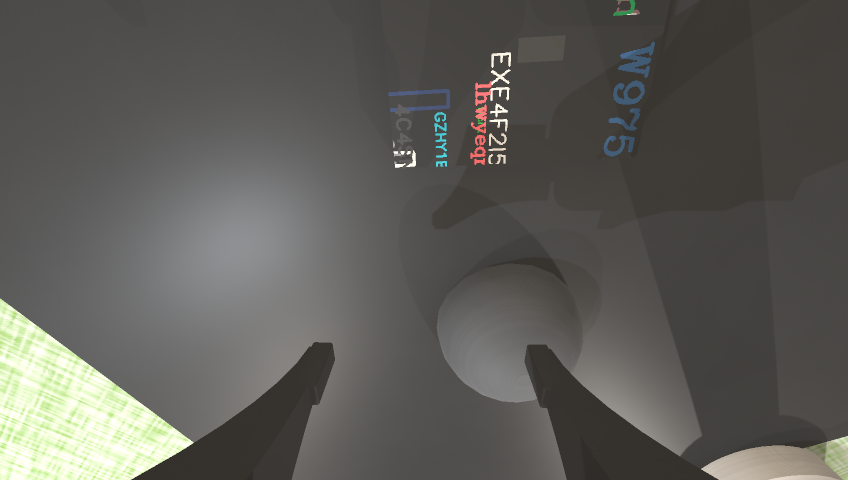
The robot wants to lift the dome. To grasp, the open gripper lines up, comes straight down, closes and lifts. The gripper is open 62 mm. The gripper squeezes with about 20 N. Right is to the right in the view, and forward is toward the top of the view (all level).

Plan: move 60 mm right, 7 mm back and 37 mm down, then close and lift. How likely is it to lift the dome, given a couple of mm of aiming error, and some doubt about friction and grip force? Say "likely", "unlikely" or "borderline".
unlikely
